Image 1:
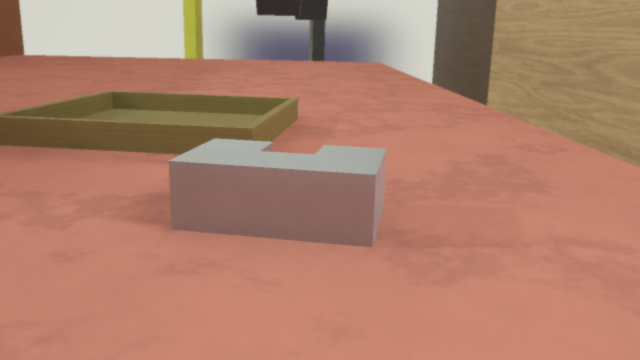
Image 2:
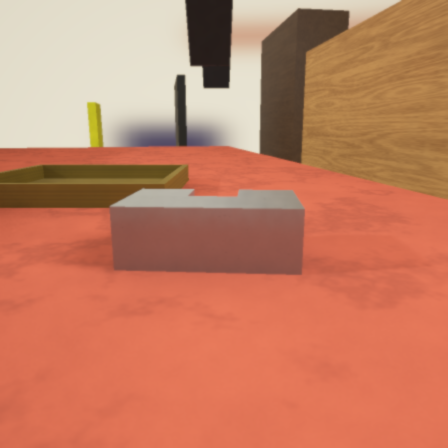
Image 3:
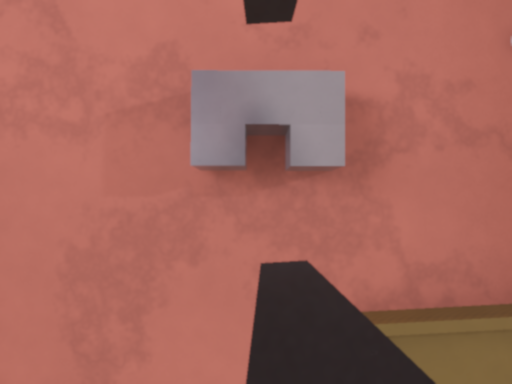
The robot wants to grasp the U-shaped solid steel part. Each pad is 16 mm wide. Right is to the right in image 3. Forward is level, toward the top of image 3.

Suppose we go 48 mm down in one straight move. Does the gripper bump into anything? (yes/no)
no
